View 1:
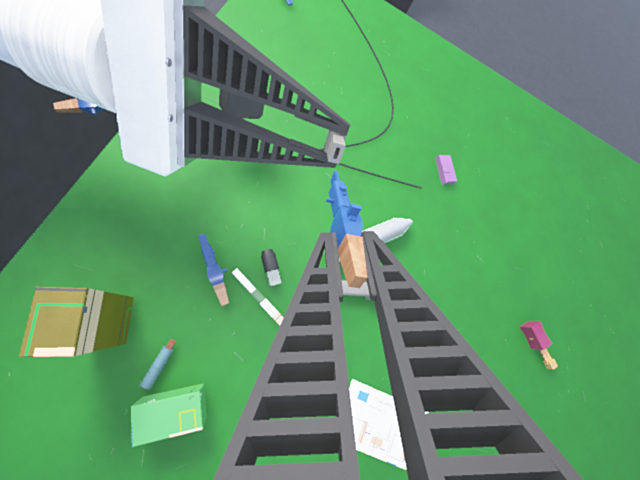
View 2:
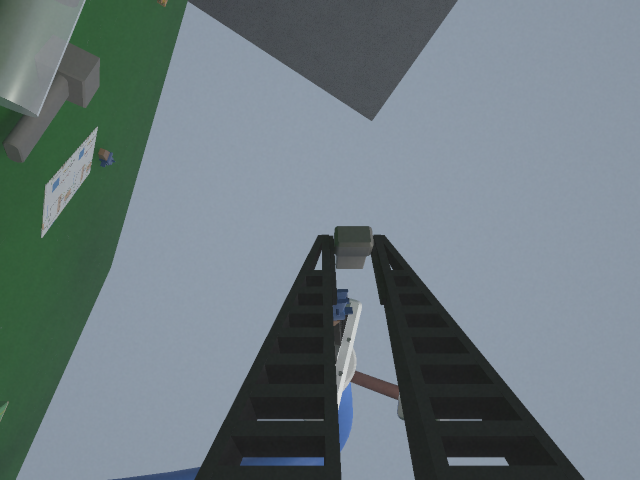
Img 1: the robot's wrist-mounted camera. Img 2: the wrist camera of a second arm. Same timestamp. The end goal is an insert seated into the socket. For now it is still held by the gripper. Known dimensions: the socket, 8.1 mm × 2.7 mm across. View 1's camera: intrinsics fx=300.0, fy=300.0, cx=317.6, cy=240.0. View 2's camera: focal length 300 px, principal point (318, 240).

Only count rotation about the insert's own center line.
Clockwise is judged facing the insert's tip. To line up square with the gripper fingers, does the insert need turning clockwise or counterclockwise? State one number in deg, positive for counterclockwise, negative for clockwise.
-20

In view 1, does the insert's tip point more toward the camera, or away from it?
Away
